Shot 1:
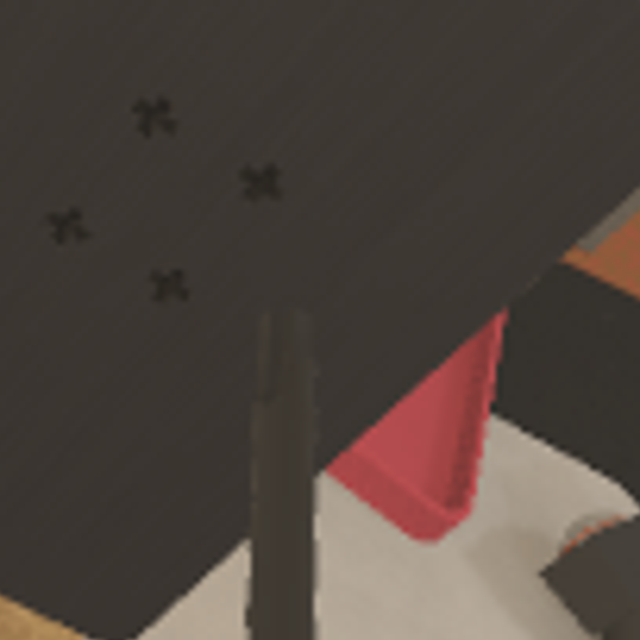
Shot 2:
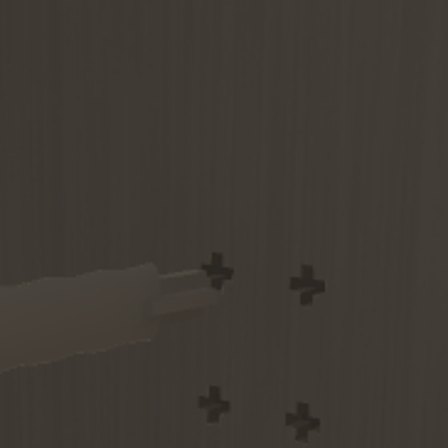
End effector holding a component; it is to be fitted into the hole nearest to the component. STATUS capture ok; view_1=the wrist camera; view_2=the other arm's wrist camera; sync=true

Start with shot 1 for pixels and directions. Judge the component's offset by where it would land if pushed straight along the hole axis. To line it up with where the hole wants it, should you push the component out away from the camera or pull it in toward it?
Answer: Push out
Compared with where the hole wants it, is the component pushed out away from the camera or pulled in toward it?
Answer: Pulled in
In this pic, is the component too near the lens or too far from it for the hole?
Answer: Too near
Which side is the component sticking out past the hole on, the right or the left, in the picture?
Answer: right
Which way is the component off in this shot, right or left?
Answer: It's off to the right.
